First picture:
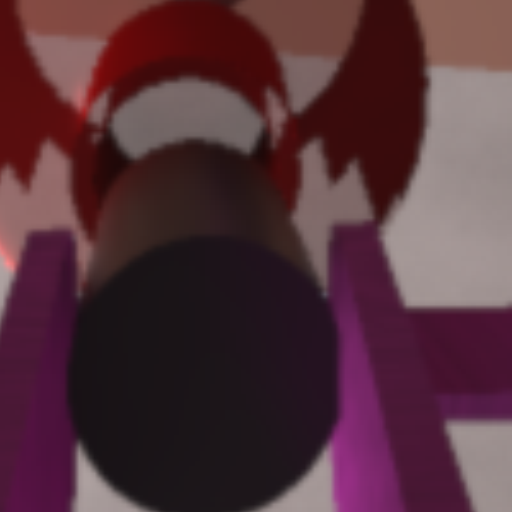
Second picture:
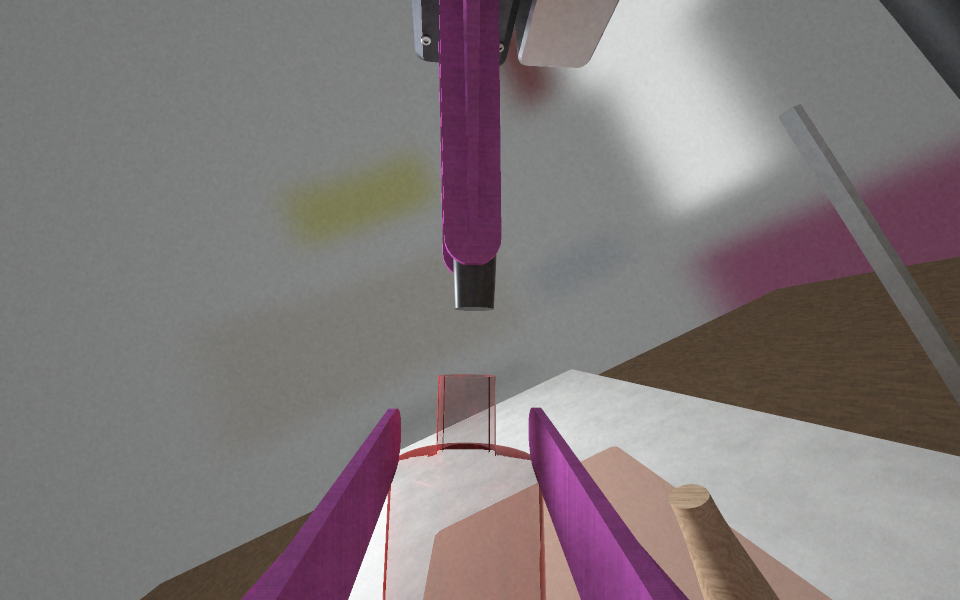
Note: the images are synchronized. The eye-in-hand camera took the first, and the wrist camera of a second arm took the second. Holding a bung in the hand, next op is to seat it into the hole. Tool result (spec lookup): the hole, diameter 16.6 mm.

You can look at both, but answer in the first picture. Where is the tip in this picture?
[193, 238]
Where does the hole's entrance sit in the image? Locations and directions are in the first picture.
[185, 173]
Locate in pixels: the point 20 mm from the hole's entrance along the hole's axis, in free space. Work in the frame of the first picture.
[183, 250]
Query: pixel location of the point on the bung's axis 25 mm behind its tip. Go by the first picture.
[206, 376]
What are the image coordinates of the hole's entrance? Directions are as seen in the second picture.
[467, 375]
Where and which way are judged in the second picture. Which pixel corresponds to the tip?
[474, 309]
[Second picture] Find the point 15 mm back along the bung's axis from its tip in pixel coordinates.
[474, 270]
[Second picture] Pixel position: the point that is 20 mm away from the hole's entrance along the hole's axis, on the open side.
[467, 320]
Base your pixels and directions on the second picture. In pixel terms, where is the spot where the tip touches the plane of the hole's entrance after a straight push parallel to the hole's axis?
[473, 375]
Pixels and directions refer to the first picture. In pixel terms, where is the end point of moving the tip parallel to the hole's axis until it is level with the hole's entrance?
[194, 146]
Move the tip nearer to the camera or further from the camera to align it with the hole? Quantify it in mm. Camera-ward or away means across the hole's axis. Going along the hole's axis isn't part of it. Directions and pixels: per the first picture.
Further, 2.4 mm
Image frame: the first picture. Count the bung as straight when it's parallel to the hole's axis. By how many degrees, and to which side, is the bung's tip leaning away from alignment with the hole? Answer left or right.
2 degrees, left
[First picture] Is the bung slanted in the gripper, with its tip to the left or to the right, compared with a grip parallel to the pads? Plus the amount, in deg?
Left, 2°
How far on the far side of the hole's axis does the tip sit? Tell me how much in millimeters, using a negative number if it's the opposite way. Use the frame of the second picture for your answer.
-0.5
